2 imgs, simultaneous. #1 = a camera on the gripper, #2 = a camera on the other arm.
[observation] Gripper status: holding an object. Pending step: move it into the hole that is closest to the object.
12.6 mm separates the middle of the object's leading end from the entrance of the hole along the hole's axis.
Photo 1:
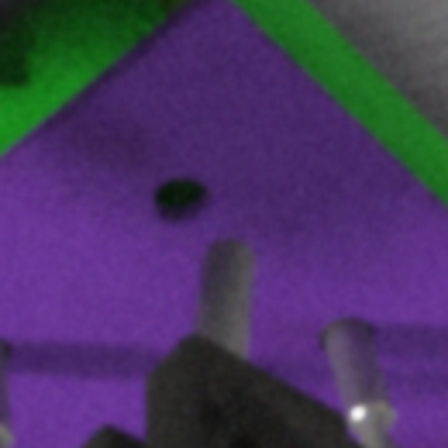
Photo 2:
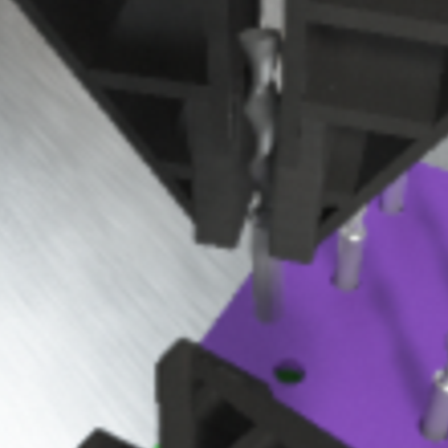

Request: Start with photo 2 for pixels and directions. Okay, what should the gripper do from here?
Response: Tilt the object's rear end 3 deg right and 16 deg away from the camera, pivoting on its leading end. Shift the object 4 mm right. Then guide it straight in.
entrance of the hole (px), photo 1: [181, 202]
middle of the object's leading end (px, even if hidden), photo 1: [229, 259]
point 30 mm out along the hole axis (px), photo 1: [234, 440]
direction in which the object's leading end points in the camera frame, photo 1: [0.06, -0.50, 0.86]
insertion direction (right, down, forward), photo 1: [-0.16, -0.64, 0.75]
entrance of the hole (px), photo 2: [289, 371]
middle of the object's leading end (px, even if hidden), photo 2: [268, 313]
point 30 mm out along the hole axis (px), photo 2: [305, 231]
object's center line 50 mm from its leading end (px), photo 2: [262, 94]
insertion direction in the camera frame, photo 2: [0.00, 0.72, 0.70]
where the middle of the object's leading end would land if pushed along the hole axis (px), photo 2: [264, 367]
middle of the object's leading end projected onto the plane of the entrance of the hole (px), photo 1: [207, 169]

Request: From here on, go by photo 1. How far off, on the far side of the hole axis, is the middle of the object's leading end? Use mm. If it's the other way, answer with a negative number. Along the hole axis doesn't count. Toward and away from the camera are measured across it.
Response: -3
